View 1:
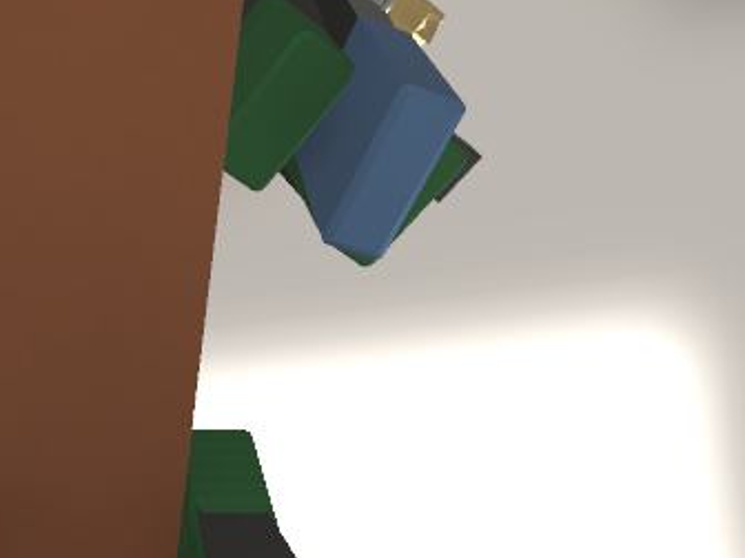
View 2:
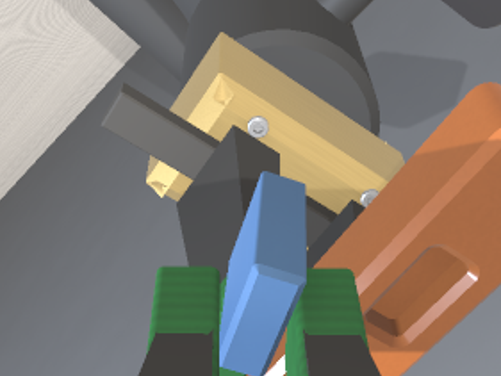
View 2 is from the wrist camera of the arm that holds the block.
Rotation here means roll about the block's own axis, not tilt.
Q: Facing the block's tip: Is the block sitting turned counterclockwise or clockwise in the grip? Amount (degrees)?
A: 16.4 degrees counterclockwise

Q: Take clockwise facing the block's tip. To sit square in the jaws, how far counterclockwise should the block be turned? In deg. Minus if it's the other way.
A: -16.4

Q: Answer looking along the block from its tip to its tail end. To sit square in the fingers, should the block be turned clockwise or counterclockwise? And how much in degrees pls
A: 16.4 degrees clockwise
